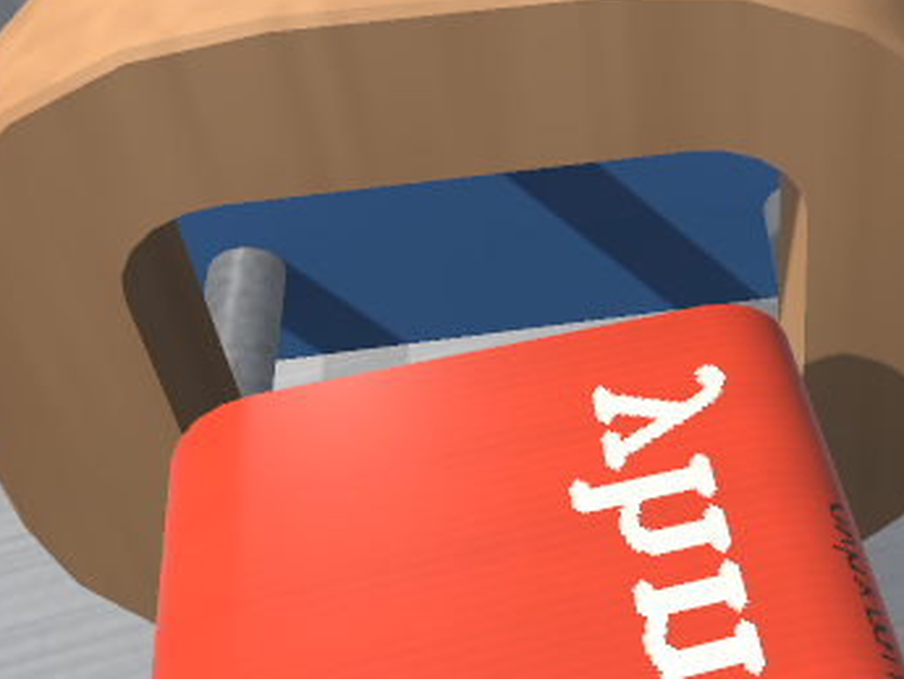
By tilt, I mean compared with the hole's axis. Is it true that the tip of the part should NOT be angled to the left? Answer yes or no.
yes
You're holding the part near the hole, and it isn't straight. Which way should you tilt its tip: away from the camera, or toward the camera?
toward
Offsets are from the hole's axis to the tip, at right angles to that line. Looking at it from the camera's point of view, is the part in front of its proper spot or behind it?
behind
